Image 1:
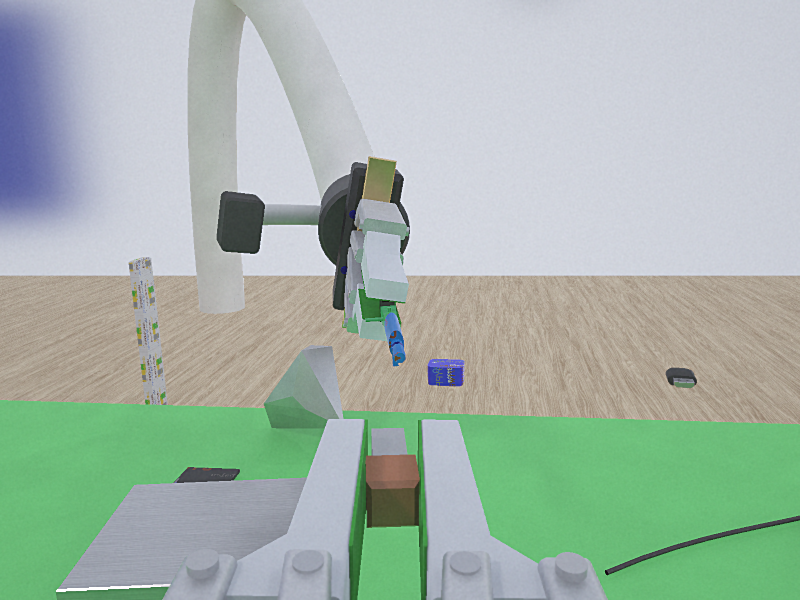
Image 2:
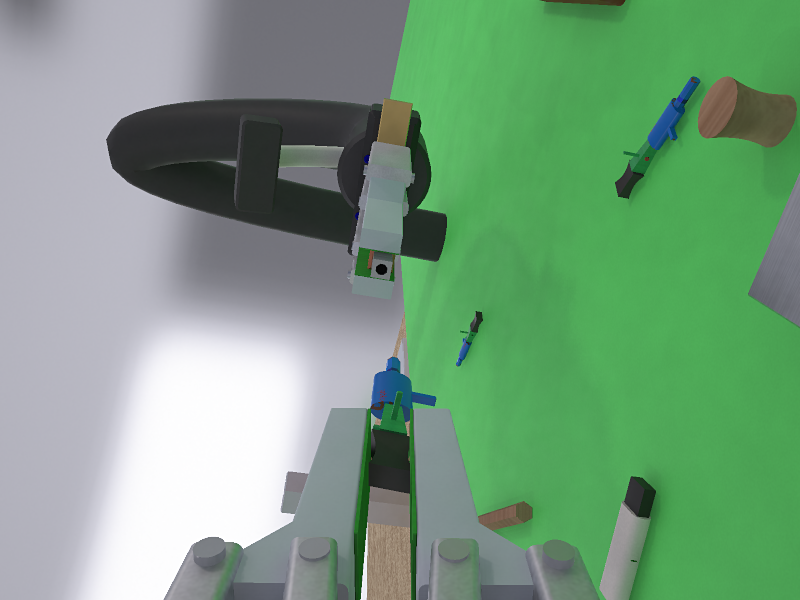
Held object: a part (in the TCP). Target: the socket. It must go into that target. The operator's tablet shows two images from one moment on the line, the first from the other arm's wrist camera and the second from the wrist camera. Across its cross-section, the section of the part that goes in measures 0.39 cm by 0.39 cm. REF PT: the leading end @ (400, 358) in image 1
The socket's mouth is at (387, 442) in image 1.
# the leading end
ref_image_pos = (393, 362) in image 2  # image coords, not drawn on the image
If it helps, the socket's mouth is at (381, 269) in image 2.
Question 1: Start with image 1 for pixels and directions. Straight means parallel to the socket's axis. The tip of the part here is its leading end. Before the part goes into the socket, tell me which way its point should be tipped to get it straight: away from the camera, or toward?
Toward
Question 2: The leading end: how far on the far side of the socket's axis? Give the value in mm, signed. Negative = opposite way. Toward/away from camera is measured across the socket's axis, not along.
6.4
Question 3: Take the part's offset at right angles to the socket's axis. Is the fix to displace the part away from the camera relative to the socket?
No
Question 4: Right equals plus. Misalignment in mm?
6.5 mm
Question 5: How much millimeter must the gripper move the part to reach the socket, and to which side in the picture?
6.5 mm to the left
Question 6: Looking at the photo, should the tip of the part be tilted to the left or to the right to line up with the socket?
To the left.
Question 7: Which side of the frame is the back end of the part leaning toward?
Left
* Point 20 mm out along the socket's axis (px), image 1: (384, 405)
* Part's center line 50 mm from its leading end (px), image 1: (387, 310)
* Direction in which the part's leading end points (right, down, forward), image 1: [0.10, 0.30, -0.95]
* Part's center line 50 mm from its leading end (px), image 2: (390, 450)
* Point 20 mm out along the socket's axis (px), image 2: (380, 285)
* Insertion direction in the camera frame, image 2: [-0.02, -0.33, 0.94]
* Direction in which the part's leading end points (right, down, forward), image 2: [0.00, -0.29, 0.96]
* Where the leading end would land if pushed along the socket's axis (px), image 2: (392, 288)
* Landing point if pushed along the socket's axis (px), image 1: (417, 462)
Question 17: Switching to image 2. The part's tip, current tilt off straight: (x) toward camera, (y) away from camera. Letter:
y
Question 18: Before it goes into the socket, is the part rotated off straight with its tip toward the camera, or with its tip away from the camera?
It's rotated with its tip away from the camera.
